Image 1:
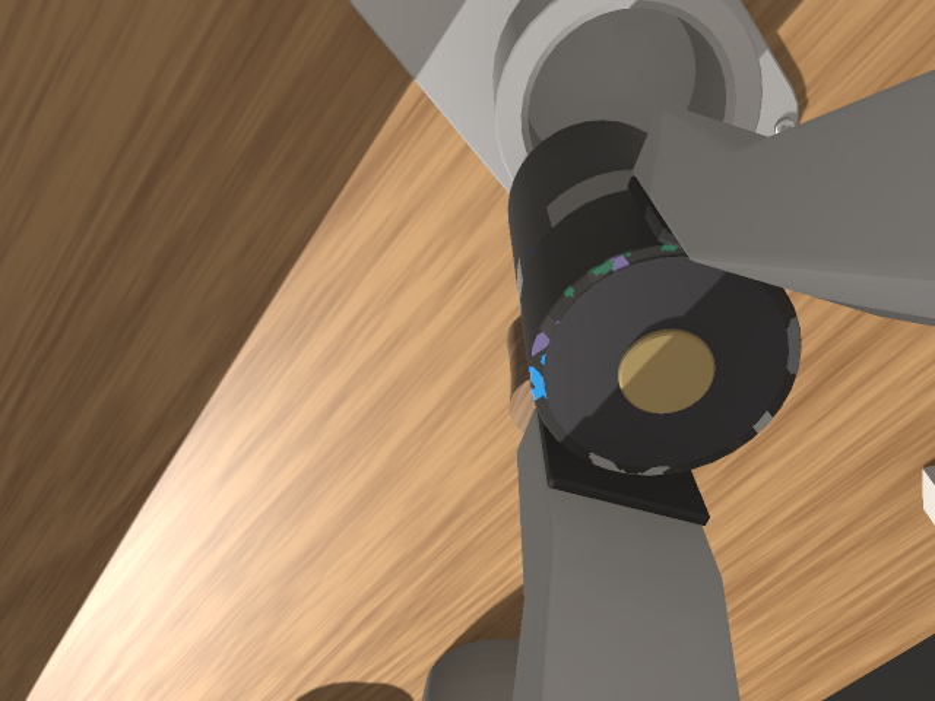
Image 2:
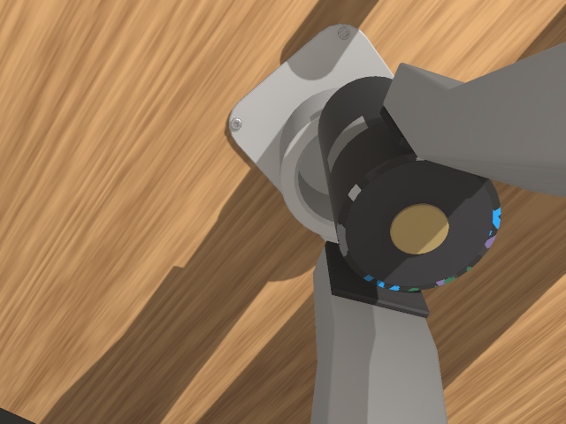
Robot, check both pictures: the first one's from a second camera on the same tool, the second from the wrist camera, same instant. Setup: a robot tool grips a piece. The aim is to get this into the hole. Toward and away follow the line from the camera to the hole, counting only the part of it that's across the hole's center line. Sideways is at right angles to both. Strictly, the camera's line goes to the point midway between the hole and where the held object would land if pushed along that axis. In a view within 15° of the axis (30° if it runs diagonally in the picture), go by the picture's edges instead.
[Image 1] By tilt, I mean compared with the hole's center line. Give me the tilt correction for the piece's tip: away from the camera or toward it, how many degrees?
Toward the camera, 2.1°
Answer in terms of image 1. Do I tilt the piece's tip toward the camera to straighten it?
Yes.
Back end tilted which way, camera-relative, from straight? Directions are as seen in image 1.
Toward the camera.
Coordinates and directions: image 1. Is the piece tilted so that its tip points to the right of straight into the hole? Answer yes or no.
no
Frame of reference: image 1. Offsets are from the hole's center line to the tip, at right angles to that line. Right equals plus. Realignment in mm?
12.0 mm
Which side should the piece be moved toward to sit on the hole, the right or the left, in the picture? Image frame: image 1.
right
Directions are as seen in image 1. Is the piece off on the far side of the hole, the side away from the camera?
Yes
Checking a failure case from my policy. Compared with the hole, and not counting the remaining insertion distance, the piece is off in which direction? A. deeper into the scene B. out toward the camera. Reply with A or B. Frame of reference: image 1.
A
